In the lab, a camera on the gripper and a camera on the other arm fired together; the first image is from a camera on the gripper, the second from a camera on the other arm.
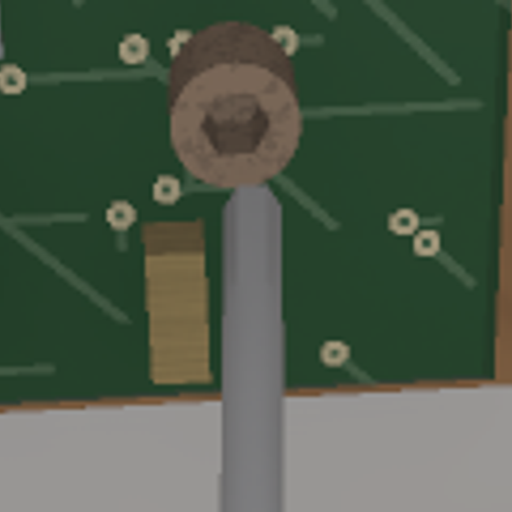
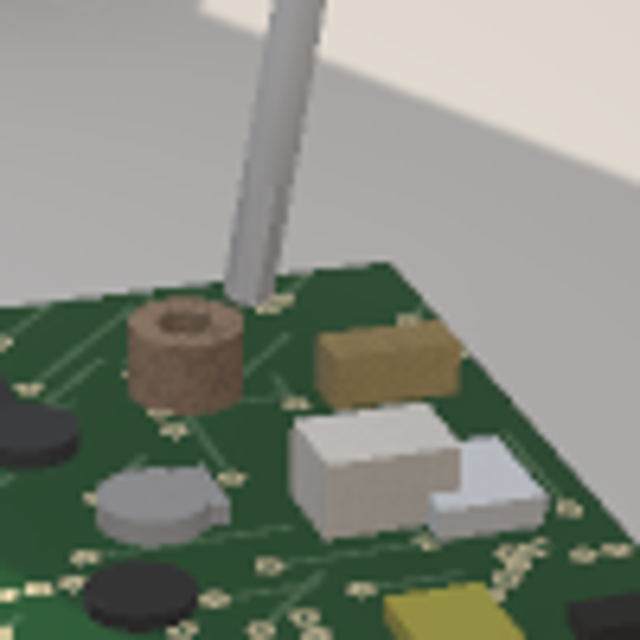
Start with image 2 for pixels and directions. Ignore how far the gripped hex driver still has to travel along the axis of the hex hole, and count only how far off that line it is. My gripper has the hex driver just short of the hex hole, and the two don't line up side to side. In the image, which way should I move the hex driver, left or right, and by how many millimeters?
Left, 4.4 mm
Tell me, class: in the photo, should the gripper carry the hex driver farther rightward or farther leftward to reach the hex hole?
It should carry it farther leftward.
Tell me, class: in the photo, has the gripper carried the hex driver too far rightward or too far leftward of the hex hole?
It has carried it too far rightward.
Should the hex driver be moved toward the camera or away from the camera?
toward the camera
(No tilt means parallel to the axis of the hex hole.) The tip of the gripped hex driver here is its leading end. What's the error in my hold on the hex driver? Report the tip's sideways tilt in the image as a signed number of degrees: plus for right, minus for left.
-8°
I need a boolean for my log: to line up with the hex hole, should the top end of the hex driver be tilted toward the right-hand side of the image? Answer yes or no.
no
